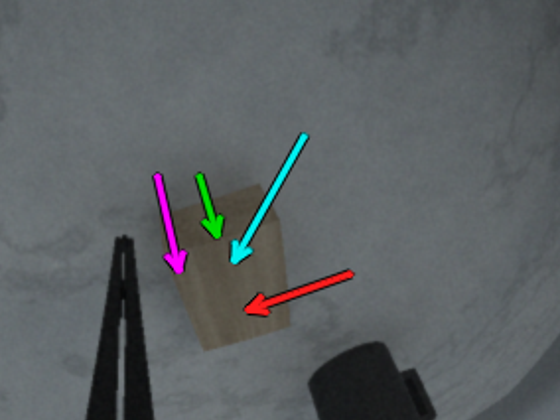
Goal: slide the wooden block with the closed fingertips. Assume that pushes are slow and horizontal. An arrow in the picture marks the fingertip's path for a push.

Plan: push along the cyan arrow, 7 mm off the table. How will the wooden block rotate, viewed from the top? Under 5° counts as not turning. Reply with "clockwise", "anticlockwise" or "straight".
anticlockwise
